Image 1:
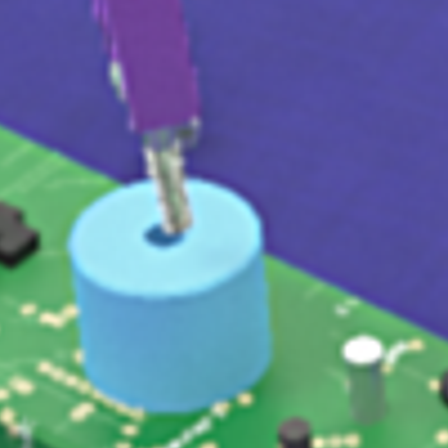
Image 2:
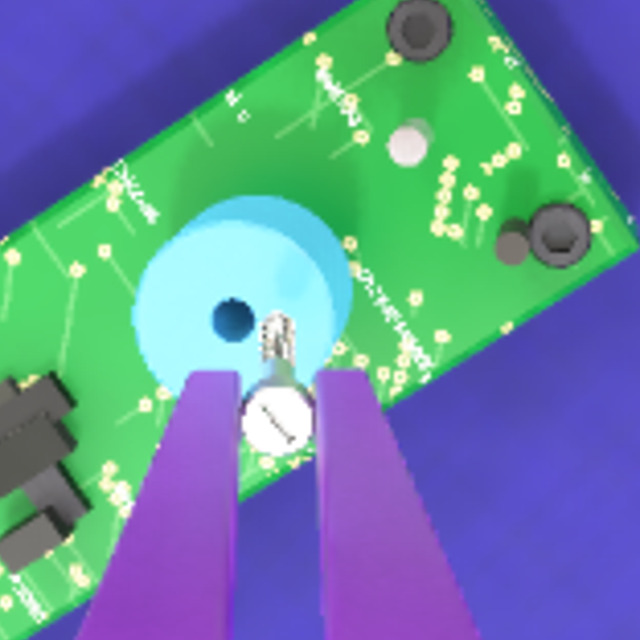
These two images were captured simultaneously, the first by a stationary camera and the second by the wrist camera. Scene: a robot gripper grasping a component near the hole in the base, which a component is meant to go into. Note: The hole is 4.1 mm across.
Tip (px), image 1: [178, 223]
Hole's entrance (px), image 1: [165, 235]
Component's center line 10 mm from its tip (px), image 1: [162, 150]
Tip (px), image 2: [277, 327]
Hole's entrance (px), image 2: [232, 320]
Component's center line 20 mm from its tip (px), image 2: [277, 415]
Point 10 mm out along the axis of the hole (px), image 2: [212, 347]
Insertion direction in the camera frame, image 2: [0.08, -0.16, 0.98]
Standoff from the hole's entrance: 4.7 mm
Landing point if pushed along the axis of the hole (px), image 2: [285, 315]
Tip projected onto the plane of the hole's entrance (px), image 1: [183, 262]
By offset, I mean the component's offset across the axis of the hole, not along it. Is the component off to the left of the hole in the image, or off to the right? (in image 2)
It's off to the right.
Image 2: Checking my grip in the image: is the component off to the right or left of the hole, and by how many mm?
Right, 4.7 mm
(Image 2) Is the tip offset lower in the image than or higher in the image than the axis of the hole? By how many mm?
Higher, 0.6 mm
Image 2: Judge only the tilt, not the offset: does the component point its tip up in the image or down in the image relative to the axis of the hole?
Up
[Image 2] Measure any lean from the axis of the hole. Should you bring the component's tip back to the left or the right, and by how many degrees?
The right, 9°
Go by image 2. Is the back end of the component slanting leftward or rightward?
It slants rightward.
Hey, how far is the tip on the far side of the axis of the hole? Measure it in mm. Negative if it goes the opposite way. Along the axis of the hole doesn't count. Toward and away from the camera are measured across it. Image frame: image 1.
-4.5
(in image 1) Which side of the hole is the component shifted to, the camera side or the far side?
The camera side, 4.5 mm.
